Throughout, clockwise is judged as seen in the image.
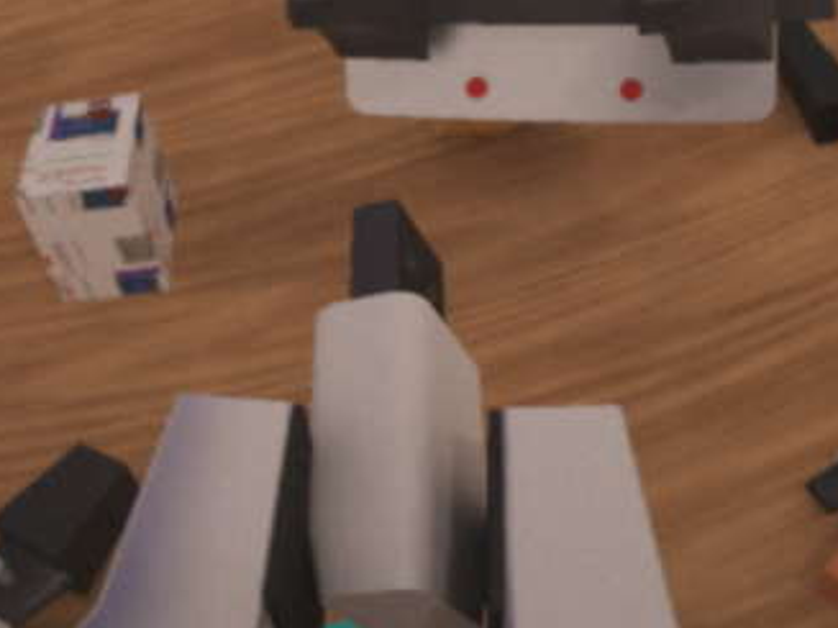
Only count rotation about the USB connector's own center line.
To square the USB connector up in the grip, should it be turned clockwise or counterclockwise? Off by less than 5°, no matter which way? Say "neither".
clockwise
